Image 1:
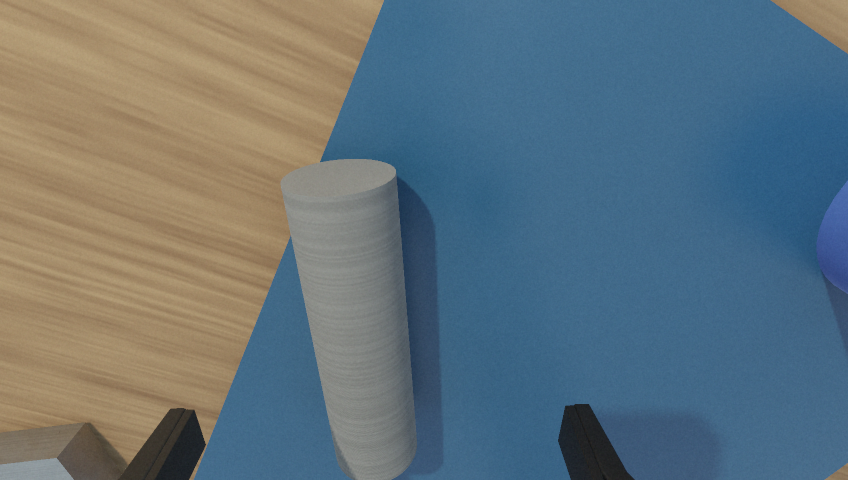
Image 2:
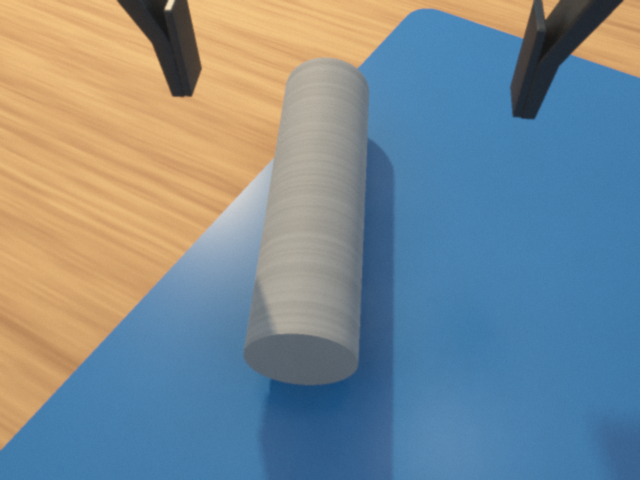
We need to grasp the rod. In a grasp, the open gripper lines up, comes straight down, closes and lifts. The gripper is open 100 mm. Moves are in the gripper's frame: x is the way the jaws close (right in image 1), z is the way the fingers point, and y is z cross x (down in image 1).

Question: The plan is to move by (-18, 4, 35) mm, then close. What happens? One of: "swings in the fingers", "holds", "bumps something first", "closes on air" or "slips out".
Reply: slips out

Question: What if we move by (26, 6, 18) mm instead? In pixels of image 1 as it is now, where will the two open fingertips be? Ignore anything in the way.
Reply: (312, 393) and (622, 390)

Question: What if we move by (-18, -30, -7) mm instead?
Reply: (78, 361) and (511, 357)
